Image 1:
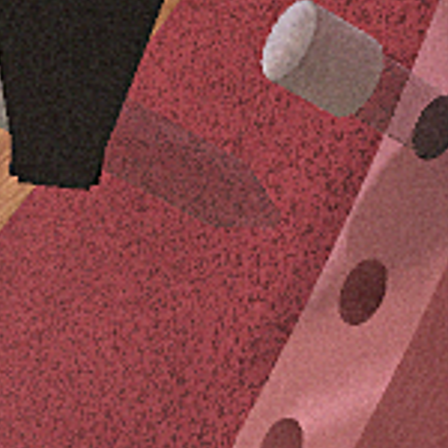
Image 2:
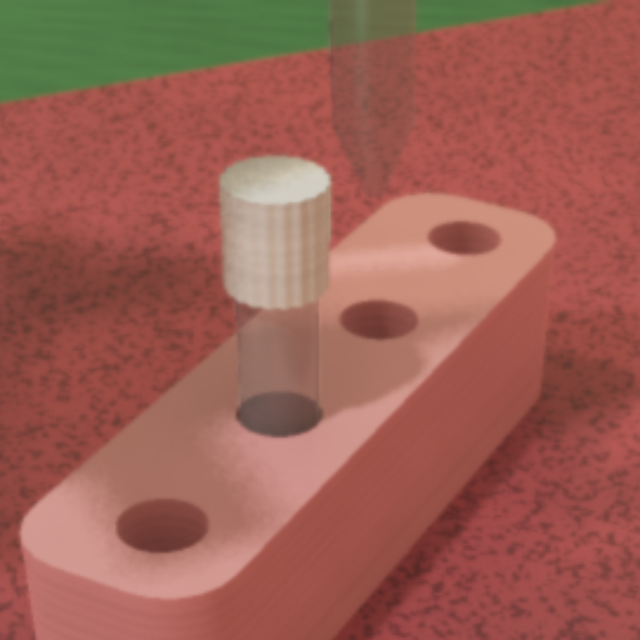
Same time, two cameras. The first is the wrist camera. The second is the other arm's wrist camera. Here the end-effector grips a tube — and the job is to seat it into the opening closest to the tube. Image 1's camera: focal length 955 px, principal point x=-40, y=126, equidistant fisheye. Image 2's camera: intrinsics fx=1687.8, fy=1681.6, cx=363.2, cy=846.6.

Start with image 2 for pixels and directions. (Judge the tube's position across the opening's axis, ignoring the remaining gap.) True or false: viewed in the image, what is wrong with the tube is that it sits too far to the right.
False
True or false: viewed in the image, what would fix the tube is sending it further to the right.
True
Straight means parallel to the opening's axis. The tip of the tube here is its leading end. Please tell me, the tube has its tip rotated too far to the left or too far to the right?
Too far to the right.
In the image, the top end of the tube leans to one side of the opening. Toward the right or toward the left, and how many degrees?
Toward the left, 2°
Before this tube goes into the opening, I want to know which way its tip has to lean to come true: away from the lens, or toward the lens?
Toward the lens
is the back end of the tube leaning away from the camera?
no
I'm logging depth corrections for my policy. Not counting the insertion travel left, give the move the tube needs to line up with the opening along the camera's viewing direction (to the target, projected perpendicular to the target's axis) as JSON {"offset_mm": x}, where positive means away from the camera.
{"offset_mm": 4.9}
